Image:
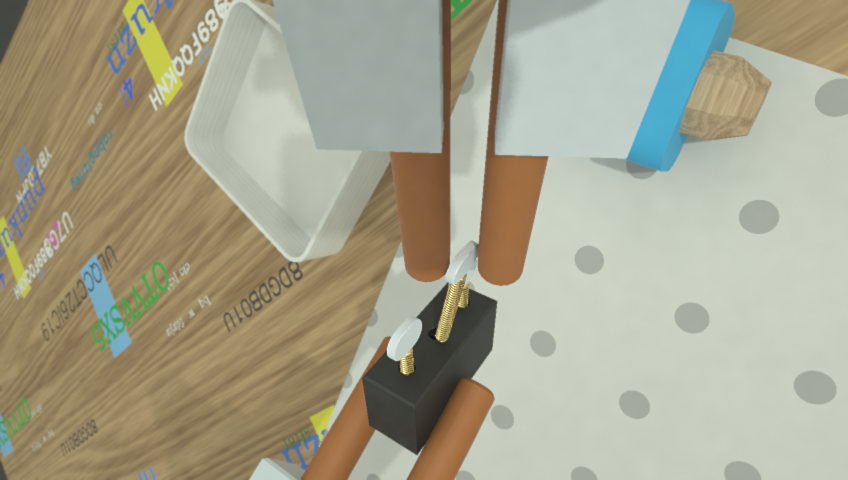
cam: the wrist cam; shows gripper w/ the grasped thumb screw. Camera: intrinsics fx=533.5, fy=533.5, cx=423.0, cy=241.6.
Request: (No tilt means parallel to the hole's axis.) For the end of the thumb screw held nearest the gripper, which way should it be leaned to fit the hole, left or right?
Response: left
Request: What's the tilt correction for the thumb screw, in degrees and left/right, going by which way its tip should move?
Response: 9° right
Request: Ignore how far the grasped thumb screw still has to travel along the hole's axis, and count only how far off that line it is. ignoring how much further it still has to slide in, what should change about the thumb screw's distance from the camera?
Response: make it farther
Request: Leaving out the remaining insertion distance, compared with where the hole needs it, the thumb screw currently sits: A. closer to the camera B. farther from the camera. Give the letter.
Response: A
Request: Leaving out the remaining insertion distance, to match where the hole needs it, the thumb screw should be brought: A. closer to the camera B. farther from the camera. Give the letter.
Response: B
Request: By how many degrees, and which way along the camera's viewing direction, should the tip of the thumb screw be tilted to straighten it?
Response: 5° toward the camera
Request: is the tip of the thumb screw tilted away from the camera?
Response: yes
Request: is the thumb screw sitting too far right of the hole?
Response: yes
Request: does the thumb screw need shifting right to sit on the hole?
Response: no
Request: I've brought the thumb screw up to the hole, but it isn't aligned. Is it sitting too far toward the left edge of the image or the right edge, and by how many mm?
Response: The right edge, 1.7 mm
